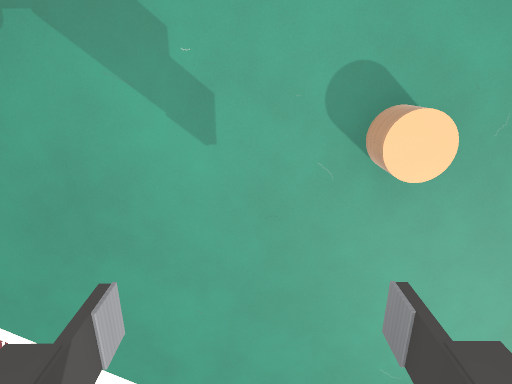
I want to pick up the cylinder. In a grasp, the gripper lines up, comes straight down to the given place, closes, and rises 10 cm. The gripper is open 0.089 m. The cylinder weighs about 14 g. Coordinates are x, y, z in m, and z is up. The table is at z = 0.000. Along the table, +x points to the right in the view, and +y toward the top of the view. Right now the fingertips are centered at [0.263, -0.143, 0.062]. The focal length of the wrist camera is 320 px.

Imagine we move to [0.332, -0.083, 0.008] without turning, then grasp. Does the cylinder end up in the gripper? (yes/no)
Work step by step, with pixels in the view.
Open fingertips: [308, 110] and [511, 110]
Their height above the table: 0.008 m
Way in: clear.
The fingers overlap it by 0.013 m from their tips.
Width at the pads: 0.029 m
Once gripped, the pads press on it about 15° from head-on.
Weight: about 14 g
Center of mass: [408, 142], 0.010 m horizontally from the middle of where it's gripped
The pads can hold that.
Answer: yes

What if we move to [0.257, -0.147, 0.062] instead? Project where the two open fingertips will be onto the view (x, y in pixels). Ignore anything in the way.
[107, 318] and [368, 317]

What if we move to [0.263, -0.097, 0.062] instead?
[99, 177] and [406, 176]

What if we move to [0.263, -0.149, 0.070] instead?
[115, 338] and [391, 336]

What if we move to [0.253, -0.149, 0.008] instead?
[145, 245] and [321, 244]

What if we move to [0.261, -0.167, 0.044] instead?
[142, 325] and [355, 323]

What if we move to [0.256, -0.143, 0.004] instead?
[153, 230] and [328, 229]

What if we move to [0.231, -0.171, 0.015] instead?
[101, 290] and [278, 289]
